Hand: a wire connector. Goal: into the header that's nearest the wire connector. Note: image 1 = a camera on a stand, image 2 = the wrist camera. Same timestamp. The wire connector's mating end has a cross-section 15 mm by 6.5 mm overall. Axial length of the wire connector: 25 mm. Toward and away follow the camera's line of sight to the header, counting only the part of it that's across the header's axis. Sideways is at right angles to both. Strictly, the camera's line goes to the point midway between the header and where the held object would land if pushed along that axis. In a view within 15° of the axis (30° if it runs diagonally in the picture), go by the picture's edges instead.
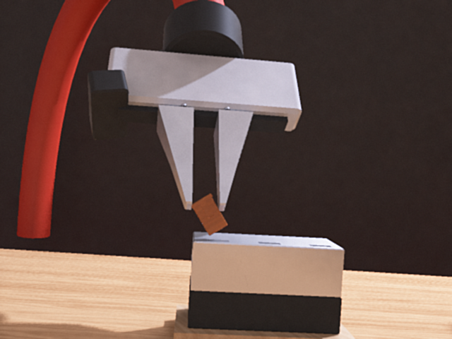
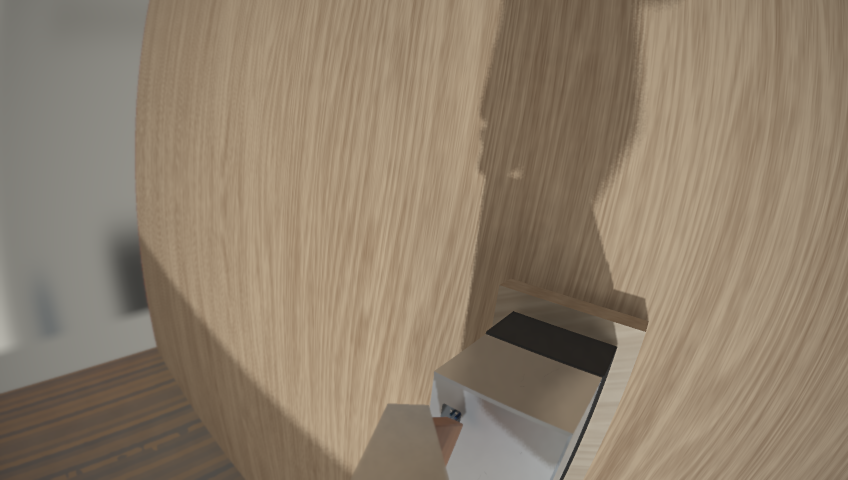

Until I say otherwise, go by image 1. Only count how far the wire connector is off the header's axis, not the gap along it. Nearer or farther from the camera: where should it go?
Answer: nearer

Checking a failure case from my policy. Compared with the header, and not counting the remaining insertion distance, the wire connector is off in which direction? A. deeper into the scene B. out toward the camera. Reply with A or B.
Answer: A

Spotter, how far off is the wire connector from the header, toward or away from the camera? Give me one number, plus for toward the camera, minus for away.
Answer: -3.6 mm

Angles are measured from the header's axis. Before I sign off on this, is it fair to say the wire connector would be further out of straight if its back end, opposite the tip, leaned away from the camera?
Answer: No

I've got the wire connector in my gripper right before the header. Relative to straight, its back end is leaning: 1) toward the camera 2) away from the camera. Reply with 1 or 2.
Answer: 1

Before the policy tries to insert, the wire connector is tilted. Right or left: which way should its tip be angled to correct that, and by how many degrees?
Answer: Left, 33 degrees

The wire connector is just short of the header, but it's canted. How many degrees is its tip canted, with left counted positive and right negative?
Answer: -33°

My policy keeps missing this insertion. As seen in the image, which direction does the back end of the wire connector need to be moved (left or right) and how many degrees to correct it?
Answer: Right, 33 degrees
